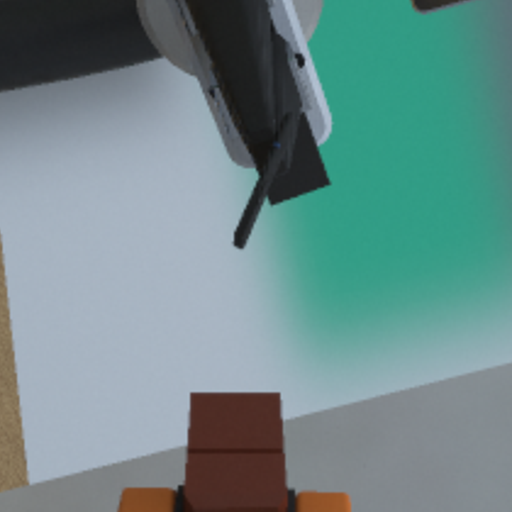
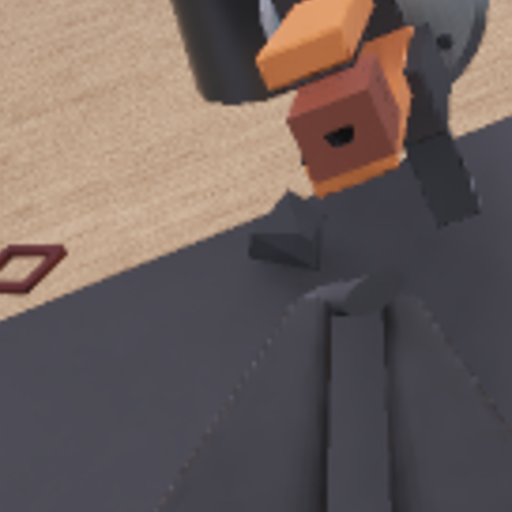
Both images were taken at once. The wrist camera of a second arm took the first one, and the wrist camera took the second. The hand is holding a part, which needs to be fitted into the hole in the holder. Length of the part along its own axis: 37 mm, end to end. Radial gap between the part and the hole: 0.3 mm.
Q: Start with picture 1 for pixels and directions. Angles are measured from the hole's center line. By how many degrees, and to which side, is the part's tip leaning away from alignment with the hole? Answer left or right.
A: 19 degrees, left

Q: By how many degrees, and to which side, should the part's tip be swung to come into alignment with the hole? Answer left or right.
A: 19 degrees, right

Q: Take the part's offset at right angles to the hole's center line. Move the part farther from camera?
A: Yes

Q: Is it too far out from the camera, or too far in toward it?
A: Too far in toward the camera, 1.9 mm.

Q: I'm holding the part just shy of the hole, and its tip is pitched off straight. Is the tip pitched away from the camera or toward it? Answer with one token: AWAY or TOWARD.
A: AWAY

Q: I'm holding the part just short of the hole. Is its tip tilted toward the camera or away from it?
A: Away from the camera.
